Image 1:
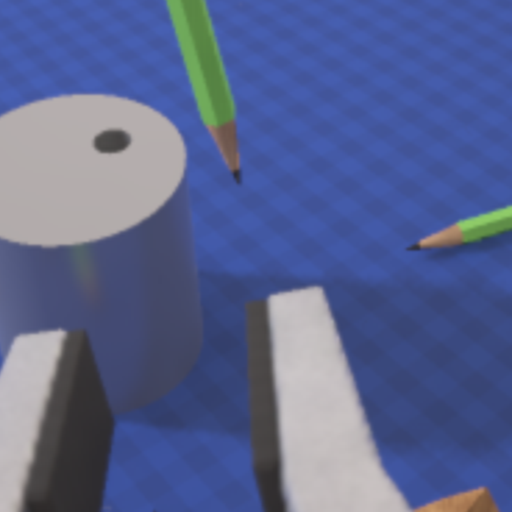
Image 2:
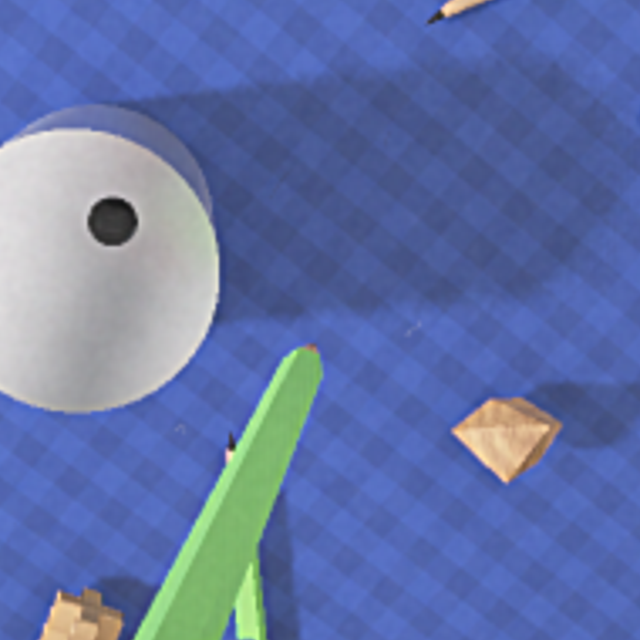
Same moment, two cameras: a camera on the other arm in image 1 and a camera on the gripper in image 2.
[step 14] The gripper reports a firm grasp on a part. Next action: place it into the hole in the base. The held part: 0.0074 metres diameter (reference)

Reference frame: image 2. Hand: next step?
Swing the part's tail end 11.6° right, pivoting on its leading end. Move the part 37.9 mm left and 21.4 mm up in the image. Then push it straight in.
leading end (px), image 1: x=239, y=183
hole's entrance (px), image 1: x=112, y=141
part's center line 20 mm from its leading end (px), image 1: x=216, y=105
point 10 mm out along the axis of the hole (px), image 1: x=107, y=108
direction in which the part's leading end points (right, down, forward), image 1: [0.24, 0.87, 0.44]
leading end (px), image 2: x=313, y=344
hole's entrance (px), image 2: x=112, y=221
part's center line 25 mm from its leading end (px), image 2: x=298, y=378
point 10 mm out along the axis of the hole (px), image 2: x=109, y=230
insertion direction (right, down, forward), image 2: [0.00, -0.23, 0.97]
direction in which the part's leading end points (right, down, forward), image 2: [0.20, -0.19, 0.96]
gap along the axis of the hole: 11.2 mm
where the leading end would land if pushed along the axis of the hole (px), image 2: x=307, y=329
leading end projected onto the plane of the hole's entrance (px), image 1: x=241, y=222
